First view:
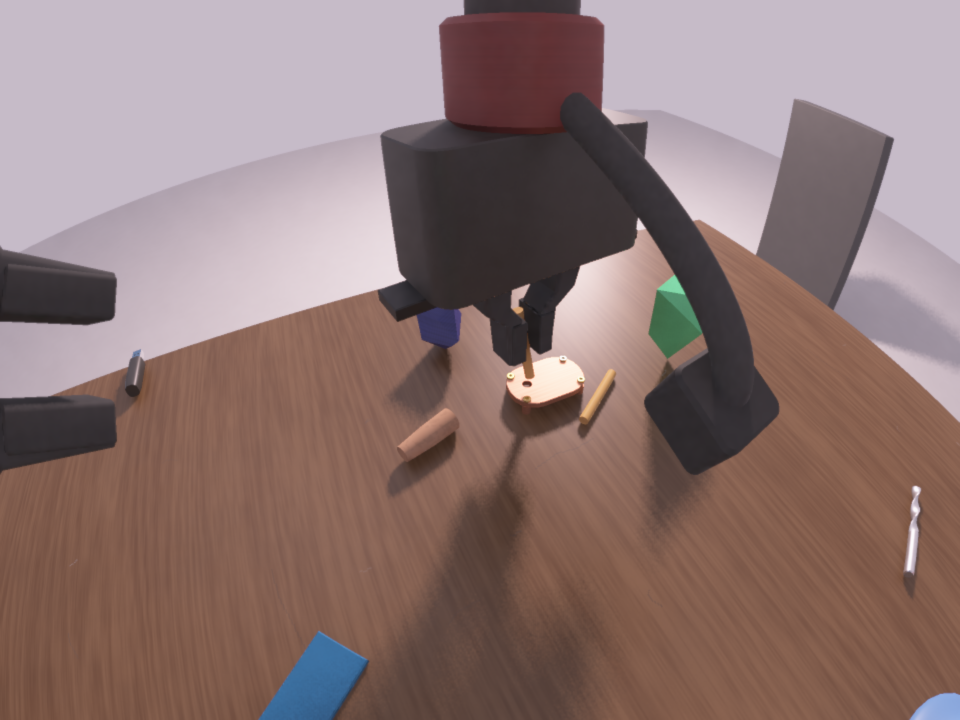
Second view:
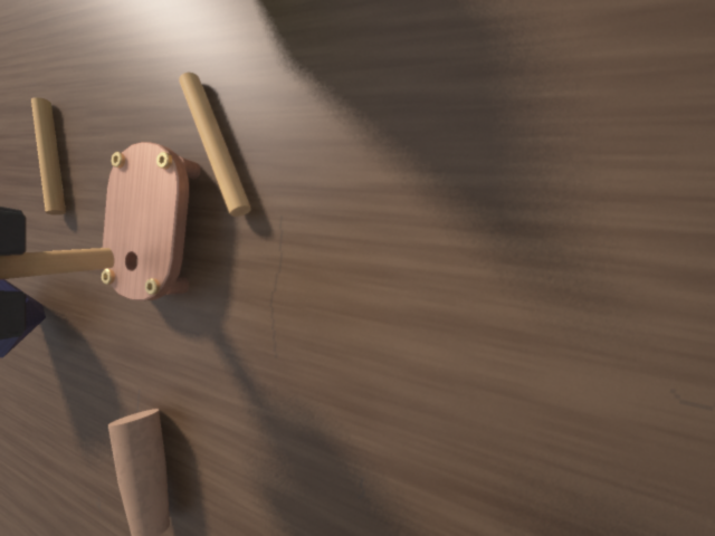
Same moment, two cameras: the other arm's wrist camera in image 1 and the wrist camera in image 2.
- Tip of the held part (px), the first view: (529, 376)
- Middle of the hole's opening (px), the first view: (527, 384)
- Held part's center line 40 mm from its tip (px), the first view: (518, 317)
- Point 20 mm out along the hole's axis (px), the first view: (528, 357)
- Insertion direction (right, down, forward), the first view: [0.02, 0.75, 0.66]
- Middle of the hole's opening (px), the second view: (131, 261)
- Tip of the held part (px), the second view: (109, 258)
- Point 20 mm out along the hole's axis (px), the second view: (46, 258)
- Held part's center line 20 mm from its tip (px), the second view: (6, 266)
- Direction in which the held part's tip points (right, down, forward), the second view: [0.50, -0.13, 0.86]
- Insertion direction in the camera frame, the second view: [0.38, 0.00, 0.92]
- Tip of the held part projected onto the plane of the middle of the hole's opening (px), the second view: (133, 259)
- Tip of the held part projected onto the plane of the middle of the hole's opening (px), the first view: (529, 384)

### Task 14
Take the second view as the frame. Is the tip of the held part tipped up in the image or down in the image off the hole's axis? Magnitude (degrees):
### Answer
Up, 8 deg

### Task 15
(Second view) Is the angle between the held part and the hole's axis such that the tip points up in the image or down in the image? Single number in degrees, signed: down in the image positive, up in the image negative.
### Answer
-8

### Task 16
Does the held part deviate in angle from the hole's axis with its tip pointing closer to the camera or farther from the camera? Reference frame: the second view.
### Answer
Closer

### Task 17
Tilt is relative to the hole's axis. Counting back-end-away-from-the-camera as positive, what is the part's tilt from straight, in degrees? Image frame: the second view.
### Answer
7 degrees

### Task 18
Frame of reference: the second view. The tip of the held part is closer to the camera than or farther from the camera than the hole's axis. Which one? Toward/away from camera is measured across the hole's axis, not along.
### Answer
Closer

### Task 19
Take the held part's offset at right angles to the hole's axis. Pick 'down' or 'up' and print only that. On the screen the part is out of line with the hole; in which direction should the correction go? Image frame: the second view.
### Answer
down
